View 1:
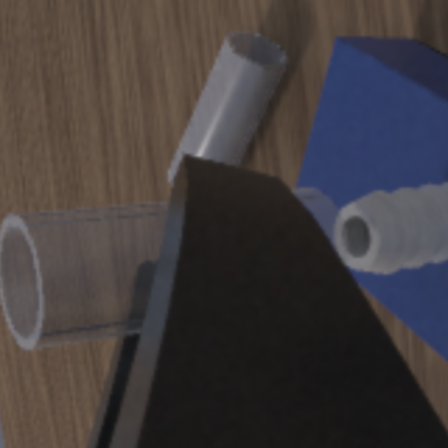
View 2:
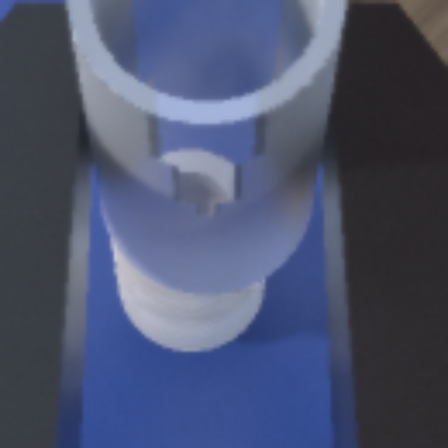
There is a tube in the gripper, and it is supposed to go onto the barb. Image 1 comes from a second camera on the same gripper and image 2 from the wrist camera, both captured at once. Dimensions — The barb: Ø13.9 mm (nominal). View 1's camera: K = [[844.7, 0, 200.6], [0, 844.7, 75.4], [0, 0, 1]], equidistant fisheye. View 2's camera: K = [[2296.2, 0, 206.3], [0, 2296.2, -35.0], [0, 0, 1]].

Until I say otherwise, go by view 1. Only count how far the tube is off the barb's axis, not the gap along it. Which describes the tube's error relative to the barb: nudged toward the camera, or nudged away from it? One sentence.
It's nudged toward the camera.
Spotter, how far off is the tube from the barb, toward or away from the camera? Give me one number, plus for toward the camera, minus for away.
+1.7 mm
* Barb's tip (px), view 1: x=356, y=236
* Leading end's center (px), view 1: x=312, y=243
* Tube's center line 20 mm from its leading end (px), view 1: x=200, y=259
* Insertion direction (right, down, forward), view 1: [0.85, -0.01, 0.53]
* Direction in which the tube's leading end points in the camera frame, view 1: [0.85, -0.01, 0.53]
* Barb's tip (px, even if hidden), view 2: x=189, y=211
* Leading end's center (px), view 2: x=206, y=190
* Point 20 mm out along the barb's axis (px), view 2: x=188, y=144
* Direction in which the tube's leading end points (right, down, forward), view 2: [0.00, 0.35, 0.94]
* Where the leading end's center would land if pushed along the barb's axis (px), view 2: x=206, y=222
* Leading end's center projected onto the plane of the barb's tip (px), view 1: x=362, y=234
